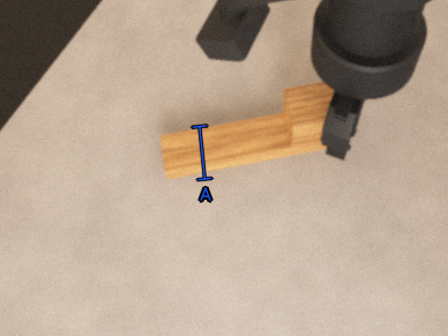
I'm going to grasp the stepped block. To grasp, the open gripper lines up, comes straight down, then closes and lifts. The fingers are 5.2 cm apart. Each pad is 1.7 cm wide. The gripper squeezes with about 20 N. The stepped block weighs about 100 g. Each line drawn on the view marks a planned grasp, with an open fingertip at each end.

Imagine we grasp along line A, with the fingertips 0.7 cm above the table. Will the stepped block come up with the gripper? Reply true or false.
true
